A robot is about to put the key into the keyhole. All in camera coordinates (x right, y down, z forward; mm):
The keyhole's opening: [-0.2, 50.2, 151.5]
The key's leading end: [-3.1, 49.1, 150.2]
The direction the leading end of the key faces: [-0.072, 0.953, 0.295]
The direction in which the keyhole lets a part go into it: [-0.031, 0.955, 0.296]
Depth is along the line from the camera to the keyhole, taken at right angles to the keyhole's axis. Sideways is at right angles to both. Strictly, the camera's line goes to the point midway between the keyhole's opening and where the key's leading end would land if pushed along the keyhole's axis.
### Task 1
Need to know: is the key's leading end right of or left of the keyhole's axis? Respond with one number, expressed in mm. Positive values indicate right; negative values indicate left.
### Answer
-3

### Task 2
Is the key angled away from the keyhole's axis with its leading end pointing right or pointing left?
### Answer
Left

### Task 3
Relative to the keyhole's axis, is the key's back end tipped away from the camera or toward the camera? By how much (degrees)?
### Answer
0°

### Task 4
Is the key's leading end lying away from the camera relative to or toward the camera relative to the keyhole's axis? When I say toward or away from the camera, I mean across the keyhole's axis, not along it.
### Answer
Toward
